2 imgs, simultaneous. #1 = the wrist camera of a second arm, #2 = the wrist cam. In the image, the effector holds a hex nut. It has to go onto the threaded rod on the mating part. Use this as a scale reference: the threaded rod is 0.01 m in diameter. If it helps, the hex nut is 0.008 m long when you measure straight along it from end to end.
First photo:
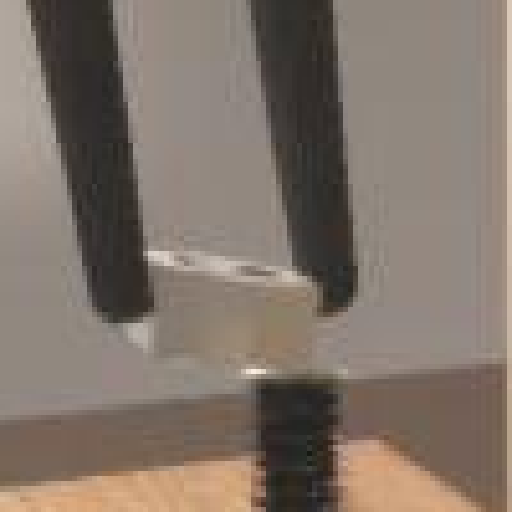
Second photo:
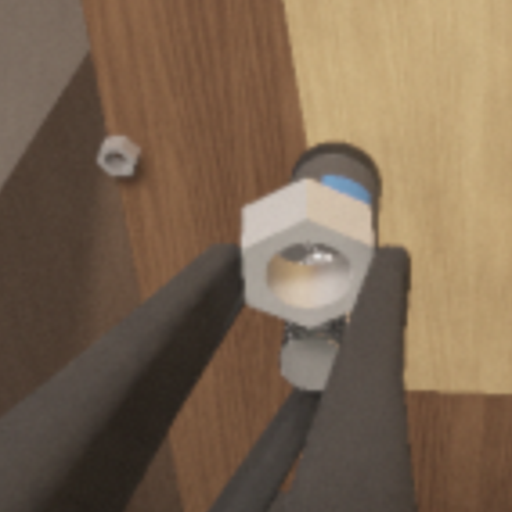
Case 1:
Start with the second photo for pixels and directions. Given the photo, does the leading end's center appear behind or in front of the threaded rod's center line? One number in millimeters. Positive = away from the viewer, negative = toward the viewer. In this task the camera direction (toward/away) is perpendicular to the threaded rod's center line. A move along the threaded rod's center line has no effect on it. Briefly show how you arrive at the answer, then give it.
The second photo: leading end at (308,233), threaded rod at (312,364)
The first photo: leading end at (218,355), threaded rod at (295,372)
Let g be the gap along the axis, d the offset away from the second photo's camera, and s the offset to the right in the second photo
s ≈ -3.2 mm
In the second photo it looks -17.1 mm out along the axis: 0.55 g + 0.83 d + 0.01 s = -17.1
In the first photo it looks 1.6 mm out along the axis: 1.0 g + 0.02 d = 1.6
Solving: g = 2.0 mm, d = -21.9 mm
Answer: -21.9

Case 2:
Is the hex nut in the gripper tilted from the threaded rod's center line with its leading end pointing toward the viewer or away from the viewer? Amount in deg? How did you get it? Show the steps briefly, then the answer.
Leading end at (308,233)
10 mm back along its center line: (309,283)
If it were straight, that would be at (302,269)
The difference has a component of 14.1 px away from the viewer
At about 6.98 px/mm, that's 14.1 / 6.98 = 2.0 mm
Its tail end leans asin(2.0 / 10) = 12° that way, so its leading end points toward the viewer
Answer: toward, 12°

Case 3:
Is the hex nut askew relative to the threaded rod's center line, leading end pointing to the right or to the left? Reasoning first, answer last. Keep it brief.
Leading end at (308,233)
10 mm back along its center line: (309,283)
If it were straight, that would be at (302,269)
The difference has a component of 9.0 px to the right
At about 8.15 px/mm, that's 9.0 / 8.15 = 1.1 mm
Its tail end leans asin(1.1 / 10) = 6° that way, so its leading end points to the left
Answer: left

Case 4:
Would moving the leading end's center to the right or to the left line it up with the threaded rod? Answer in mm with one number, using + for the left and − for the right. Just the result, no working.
-3.2

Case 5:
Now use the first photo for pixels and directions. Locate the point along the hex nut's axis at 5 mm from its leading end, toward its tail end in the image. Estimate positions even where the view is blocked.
(224,304)

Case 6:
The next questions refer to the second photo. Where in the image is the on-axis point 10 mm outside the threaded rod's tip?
(307,404)

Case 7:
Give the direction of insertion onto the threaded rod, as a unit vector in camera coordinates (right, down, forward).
[-0.05, -0.51, 0.86]

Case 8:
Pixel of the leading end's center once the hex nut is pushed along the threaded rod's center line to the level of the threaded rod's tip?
(309,226)

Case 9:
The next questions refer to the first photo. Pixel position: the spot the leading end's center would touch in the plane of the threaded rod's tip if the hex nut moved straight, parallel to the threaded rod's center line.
(219,376)
